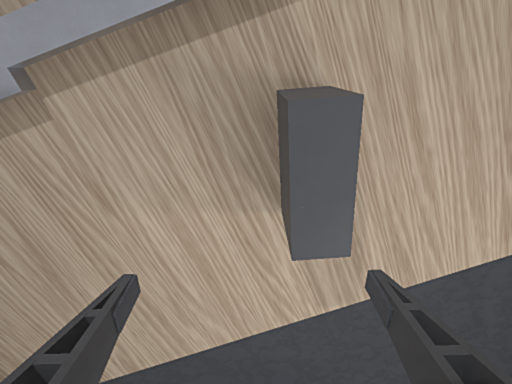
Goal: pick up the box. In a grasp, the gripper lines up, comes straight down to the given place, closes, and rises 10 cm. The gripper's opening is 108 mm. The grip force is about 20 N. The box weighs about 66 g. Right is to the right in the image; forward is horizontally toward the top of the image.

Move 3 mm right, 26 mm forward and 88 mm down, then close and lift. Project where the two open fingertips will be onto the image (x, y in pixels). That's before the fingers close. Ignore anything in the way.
[181, 168] and [330, 166]

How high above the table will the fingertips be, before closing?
24 mm

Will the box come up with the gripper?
No

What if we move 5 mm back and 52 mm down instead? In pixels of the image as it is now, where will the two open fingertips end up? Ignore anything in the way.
[169, 231] and [334, 229]

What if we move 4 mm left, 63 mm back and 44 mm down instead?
[171, 307] and [322, 304]

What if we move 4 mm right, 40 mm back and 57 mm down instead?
[182, 269] and [332, 267]

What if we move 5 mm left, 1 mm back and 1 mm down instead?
[129, 283] and [354, 279]

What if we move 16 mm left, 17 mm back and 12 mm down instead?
[122, 291] and [322, 287]

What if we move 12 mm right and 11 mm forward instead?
[161, 263] and [395, 259]

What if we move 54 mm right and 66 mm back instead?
[254, 370] and [440, 366]

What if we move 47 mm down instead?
[166, 229] and [337, 226]
